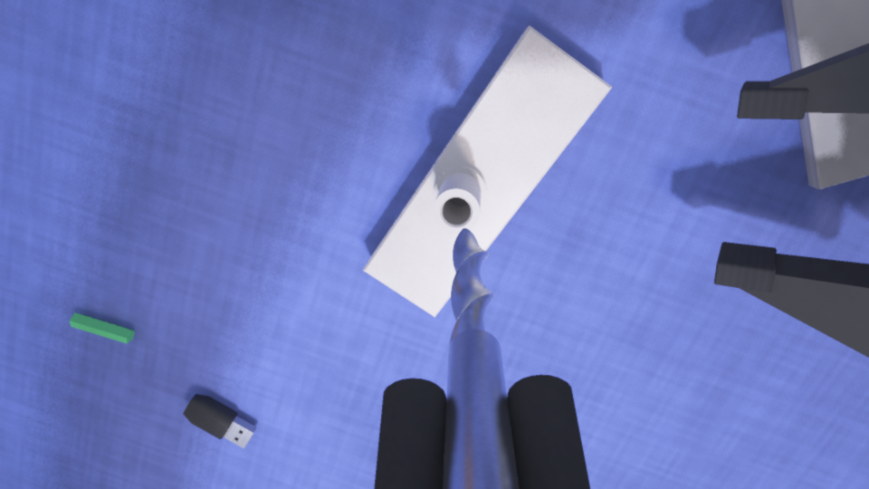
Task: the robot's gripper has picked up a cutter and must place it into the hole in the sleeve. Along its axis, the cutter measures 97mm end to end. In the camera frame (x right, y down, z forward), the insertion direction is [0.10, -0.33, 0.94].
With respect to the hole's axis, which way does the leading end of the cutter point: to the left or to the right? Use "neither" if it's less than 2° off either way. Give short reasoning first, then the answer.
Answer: Leading end at [469, 243]
50 mm back along its center line: [474, 339]
If it were straight, that would be at [459, 333]
The difference has a component of 15.4 px to the right
At about 5.49 px/mm, that's 15.4 / 5.49 = 2.8 mm
Its tail end leans asin(2.8 / 50) = 3° that way, so its leading end points to the left
Final answer: left
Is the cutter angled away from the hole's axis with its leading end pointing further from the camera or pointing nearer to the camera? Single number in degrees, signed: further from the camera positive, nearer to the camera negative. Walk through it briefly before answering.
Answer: If it were straight, the cutter would be seen about 19° from end-on
It's seen about 21° from end-on
Its tail end leans 21 - 19 = 2° further from the camera, so its leading end points nearer to the camera
Final answer: -2
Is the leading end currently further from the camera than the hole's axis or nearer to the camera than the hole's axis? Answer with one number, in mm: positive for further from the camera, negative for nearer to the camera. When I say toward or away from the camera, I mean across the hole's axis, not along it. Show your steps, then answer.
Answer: Leading end at [469, 243], hole at [456, 211]
Gap along the axis ≈ 32.9 mm
Pushed straight in, it lands at [473, 210]
Its miss has a component of 4.7 px nearer to the camera
Scale that way ≈ 2.93 px/mm
Offset = 4.7 / 2.93 = 1.6 mm
Final answer: -1.6
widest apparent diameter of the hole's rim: 29 px
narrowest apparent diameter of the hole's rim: 28 px
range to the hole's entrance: 17.6 cm
